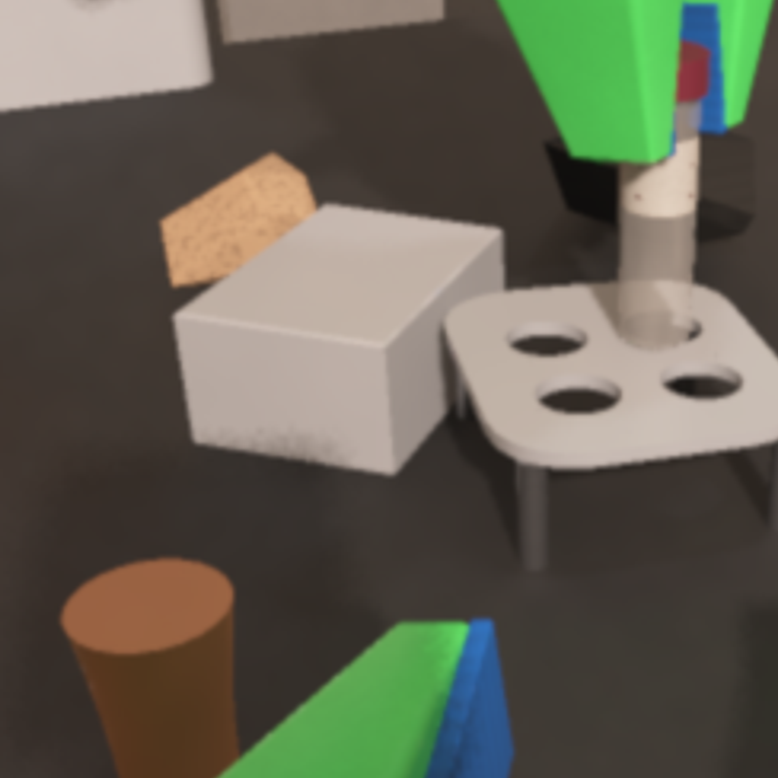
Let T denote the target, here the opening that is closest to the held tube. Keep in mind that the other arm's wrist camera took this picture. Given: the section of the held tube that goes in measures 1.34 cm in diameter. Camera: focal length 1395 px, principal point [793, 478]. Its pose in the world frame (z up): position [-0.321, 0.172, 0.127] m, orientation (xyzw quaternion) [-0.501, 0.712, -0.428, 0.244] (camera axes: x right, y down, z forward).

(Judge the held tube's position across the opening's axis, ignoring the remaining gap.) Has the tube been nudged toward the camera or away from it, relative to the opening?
Toward it
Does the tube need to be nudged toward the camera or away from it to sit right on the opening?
Away from it
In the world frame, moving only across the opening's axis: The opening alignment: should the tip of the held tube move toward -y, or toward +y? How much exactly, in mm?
3.0 mm -y
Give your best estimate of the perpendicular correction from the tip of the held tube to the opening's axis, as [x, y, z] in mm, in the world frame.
[3.5, -3.0, 0.0]
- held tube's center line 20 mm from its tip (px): [657, 236]
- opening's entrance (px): [663, 327]
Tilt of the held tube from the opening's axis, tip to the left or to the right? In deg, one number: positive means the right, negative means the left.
0
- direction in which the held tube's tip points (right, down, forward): [-0.08, 0.85, 0.51]
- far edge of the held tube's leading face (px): [654, 322]
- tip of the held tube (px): [653, 335]
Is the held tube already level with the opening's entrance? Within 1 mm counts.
yes
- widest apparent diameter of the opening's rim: 79 px
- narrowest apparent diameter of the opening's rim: 33 px
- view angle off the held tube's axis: 65 deg
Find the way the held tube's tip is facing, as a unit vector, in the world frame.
[0.00, 0.00, -1.00]
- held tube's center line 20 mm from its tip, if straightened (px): [657, 236]
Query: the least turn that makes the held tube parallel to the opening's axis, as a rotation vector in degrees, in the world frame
[0, 0, 0]
